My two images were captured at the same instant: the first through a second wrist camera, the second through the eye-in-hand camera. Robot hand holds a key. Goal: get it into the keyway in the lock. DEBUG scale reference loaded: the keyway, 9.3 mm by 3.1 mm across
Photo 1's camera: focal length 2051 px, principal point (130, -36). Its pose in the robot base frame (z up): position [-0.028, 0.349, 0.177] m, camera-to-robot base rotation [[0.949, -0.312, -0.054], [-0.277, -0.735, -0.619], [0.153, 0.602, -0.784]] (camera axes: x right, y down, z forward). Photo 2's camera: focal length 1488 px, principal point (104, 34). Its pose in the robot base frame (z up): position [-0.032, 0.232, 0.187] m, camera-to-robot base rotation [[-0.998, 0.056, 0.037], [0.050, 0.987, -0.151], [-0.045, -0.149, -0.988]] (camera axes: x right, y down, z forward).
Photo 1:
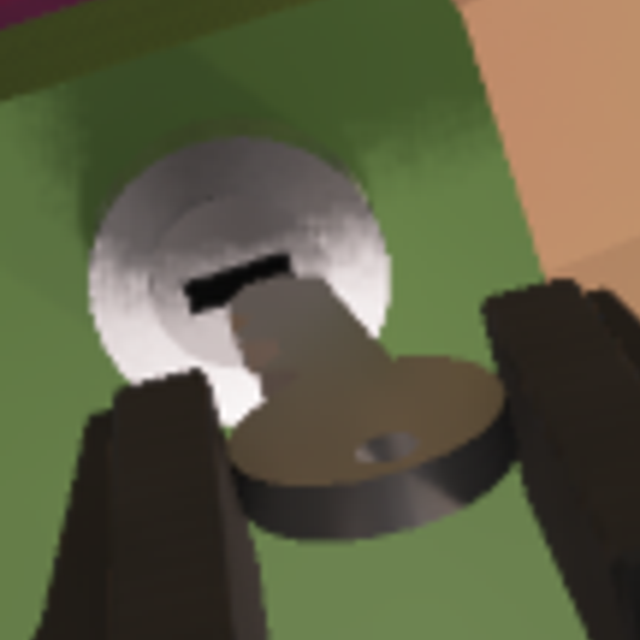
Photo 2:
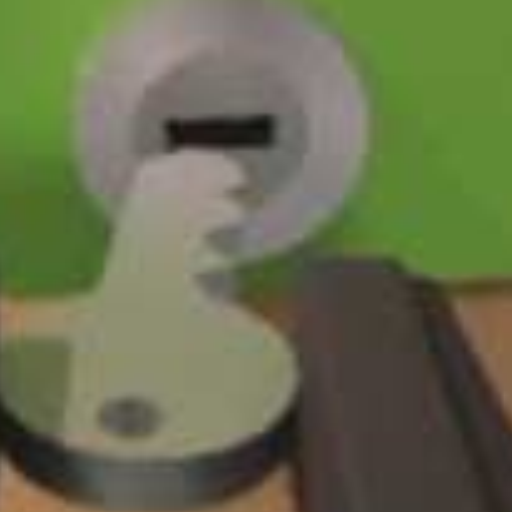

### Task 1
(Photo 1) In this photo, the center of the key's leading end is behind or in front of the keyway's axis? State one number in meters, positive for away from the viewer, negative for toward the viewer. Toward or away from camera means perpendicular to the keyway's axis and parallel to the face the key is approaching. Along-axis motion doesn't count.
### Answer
0.000
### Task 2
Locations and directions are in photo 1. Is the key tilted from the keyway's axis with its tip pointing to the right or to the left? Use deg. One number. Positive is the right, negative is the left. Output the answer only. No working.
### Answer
-9
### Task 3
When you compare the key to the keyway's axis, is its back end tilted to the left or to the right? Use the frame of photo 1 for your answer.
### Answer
Right
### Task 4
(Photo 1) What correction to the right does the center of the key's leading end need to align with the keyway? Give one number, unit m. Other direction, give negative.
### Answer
-0.002
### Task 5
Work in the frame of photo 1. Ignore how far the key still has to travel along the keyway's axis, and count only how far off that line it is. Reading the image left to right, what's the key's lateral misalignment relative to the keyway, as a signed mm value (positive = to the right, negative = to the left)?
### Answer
+2 mm
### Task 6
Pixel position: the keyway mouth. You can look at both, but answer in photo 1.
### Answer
(239, 282)
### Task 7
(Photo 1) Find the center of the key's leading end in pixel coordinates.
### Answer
(264, 297)
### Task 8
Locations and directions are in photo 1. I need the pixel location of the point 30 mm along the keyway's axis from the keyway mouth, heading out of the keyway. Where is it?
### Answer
(262, 425)
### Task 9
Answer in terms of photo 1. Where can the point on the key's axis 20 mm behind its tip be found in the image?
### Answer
(324, 380)
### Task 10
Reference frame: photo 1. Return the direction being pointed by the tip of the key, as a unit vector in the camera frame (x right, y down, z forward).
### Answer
[-0.15, -0.13, 0.98]
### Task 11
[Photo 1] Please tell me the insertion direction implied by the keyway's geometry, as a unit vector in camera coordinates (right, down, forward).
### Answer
[0.00, -0.17, 0.99]
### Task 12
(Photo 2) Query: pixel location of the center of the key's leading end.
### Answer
(201, 166)
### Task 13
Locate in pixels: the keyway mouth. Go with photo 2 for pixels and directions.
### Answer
(220, 133)
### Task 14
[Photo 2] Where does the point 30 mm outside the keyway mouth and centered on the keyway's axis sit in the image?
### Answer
(246, 321)
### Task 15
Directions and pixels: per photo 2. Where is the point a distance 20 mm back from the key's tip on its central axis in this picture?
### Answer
(170, 290)
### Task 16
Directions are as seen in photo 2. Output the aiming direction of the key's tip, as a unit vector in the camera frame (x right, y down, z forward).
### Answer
[0.17, -0.34, 0.93]
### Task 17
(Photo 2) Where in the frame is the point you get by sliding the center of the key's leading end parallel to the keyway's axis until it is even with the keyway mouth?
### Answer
(198, 136)
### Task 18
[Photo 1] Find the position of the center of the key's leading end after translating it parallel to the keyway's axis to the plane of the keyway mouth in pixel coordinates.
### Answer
(260, 274)
